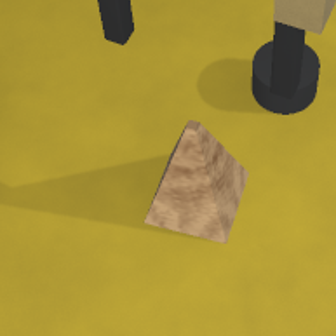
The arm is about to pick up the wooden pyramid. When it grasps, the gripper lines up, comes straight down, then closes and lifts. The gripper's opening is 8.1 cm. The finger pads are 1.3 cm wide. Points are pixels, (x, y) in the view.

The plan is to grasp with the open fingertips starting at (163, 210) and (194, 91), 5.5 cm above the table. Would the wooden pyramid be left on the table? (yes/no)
no
